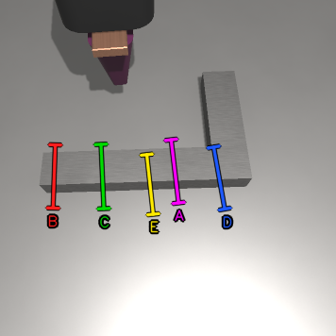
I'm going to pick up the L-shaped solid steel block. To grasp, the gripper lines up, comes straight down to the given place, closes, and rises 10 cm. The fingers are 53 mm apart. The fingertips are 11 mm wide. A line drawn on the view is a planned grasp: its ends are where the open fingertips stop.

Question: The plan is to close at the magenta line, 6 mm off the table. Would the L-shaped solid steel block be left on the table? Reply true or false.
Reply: false
